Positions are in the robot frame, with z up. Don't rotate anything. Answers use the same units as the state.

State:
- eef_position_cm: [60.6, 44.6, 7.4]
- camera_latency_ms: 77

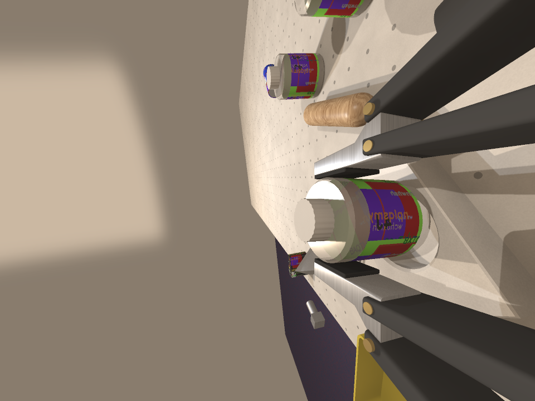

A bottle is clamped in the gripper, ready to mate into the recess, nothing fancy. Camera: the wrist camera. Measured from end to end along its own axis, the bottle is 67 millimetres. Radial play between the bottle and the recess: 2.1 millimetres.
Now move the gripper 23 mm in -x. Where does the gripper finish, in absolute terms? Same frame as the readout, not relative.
[58.3, 44.6, 7.4]

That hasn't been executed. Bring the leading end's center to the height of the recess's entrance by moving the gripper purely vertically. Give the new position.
[60.6, 44.6, 6.7]
